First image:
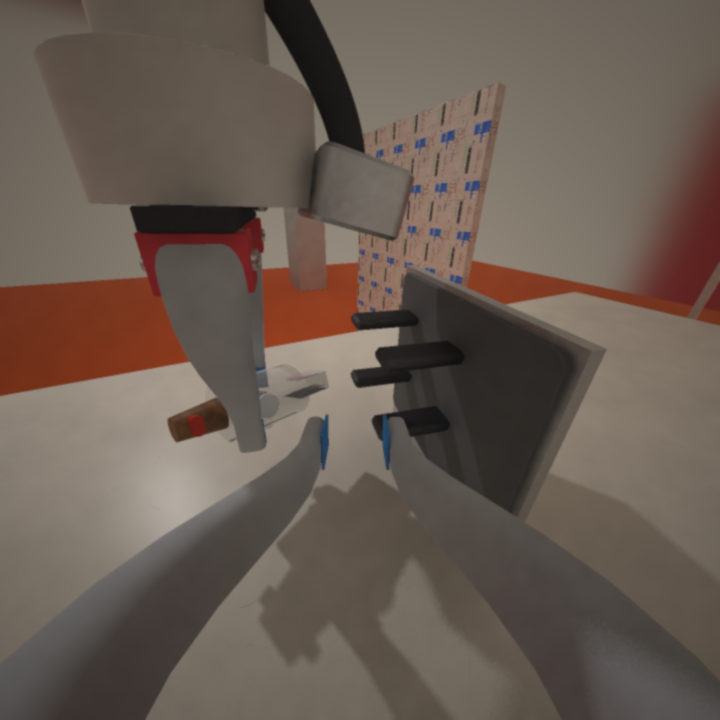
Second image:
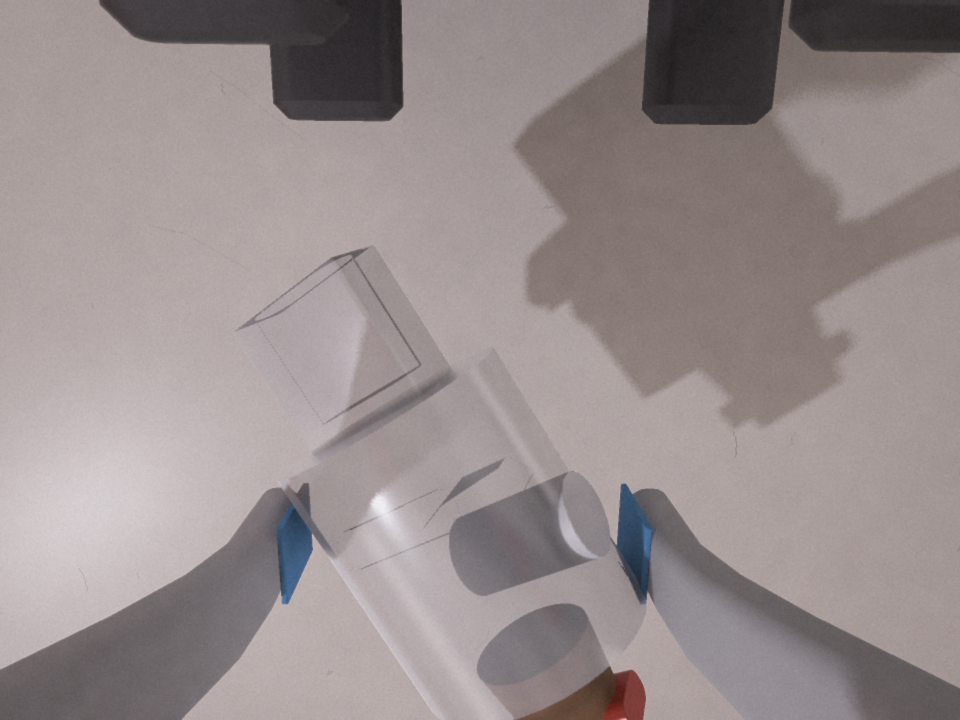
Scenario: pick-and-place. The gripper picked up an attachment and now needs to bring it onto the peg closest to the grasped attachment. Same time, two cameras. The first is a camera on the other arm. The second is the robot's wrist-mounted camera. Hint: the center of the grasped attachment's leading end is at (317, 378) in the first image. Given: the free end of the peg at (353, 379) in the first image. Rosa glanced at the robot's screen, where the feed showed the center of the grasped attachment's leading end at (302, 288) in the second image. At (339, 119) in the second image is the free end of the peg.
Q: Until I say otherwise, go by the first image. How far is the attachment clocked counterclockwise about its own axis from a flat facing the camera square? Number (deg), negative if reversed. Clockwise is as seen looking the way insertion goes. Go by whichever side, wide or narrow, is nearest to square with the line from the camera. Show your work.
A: Across its leading end, its midline runs from (315, 370) to (318, 387)
Square to the camera, that would run from (314, 370) to (320, 386)
So it's rolled about 14° clockwise
Answer: -14
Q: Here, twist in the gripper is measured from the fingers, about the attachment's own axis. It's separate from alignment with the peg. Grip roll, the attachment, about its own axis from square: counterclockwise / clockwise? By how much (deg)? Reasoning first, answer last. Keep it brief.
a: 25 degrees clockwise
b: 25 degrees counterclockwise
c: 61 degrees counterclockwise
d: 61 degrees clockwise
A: Across its leading end, its midline runs from (315, 370) to (318, 387)
Square in the fingers, that would run from (317, 371) to (316, 386)
So it's rolled about 25° counterclockwise
Answer: b
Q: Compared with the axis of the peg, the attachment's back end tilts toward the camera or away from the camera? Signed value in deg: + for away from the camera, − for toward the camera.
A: -31
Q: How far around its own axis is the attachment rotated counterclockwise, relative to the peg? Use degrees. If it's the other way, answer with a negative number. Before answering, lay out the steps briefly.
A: Across its leading end, its midline runs from (315, 370) to (318, 387)
Matched to the peg, that would run from (317, 371) to (316, 386)
So it's rolled about 23° counterclockwise
Answer: 23
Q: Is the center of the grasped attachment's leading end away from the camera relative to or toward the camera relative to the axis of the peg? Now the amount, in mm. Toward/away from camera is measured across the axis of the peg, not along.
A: 5.7 mm away
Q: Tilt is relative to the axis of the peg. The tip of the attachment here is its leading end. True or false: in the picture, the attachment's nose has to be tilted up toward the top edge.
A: False
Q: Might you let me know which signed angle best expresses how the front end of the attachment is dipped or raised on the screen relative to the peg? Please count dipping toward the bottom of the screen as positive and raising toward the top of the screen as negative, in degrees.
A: -11°
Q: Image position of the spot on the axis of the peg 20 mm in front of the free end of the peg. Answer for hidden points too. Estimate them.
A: (323, 382)
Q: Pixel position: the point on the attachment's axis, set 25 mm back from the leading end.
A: (285, 390)
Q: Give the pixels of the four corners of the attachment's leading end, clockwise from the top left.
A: (305, 370), (326, 370), (329, 387), (309, 386)
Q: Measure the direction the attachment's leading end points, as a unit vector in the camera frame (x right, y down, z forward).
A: [0.67, -0.23, 0.70]
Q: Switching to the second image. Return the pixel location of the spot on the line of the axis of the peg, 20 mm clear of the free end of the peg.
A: (345, 266)
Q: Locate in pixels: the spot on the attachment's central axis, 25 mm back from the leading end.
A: (394, 431)
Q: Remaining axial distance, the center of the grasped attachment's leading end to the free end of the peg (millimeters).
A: 23.3 mm
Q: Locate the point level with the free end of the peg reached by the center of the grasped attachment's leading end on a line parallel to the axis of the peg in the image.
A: (293, 119)
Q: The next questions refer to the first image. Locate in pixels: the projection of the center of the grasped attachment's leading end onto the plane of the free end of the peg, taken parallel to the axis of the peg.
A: (350, 374)
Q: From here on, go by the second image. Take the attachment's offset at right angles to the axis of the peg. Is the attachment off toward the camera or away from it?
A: away
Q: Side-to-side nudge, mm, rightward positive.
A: 6.2 mm
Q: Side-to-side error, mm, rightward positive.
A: -6.2 mm
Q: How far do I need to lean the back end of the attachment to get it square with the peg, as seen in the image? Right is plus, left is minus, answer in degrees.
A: -30°
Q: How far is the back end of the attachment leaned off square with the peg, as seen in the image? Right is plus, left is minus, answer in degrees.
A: 30°
